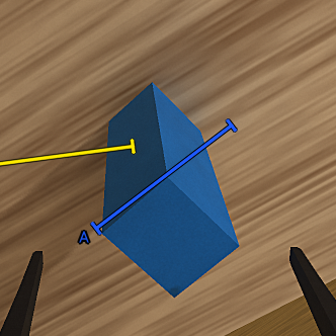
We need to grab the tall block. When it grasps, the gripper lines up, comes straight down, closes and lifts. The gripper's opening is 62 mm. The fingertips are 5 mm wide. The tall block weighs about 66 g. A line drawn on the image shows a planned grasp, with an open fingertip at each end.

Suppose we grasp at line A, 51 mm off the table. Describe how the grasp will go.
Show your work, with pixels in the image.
Open fingertips: [96, 228] and [231, 125]
Way in: clear.
The fingers overlap it by 39 mm from their tips.
Width at the pads: 26 mm
Once gripped, the pads press on it head-on.
Weight: about 66 g
Center of mass: [161, 171], 0 mm horizontally from the middle of where it's gripped
The pads can hold that.
Answer: It's held firmly, and lifts cleanly.
